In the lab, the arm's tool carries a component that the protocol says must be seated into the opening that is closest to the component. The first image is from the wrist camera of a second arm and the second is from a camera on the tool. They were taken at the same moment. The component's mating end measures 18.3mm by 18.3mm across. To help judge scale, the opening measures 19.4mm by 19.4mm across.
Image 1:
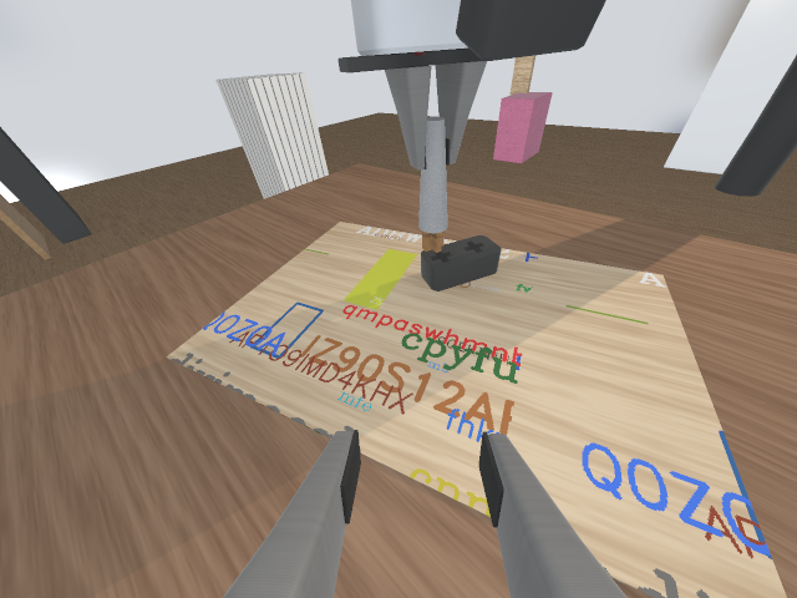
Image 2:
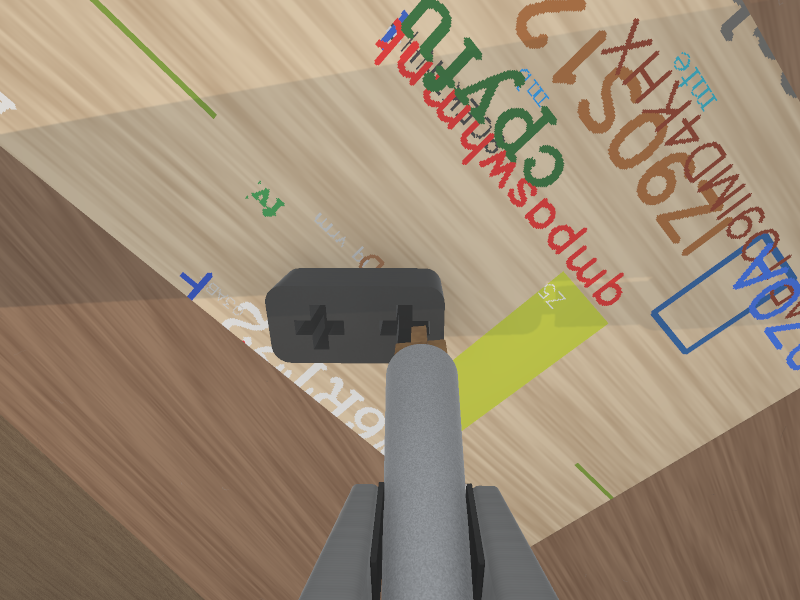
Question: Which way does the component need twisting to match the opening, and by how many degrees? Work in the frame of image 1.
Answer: Clockwise, 6°
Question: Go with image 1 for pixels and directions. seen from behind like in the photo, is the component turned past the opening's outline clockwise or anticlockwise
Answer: anticlockwise
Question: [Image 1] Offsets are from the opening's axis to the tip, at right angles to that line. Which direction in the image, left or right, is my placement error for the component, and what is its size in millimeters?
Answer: Left, 7.4 mm
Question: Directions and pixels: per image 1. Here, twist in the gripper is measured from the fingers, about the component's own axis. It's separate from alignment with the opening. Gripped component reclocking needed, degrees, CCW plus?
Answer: -6°
